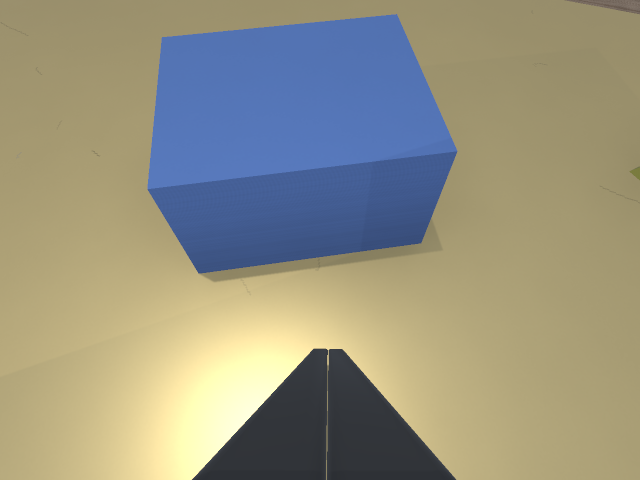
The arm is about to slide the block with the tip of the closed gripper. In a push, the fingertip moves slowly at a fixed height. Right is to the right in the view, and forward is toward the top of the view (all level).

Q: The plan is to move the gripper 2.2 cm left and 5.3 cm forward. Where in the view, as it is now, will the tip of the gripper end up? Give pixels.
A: (264, 207)

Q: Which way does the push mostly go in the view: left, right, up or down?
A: up

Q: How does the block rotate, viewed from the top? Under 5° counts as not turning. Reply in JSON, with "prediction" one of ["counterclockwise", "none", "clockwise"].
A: {"prediction": "clockwise"}
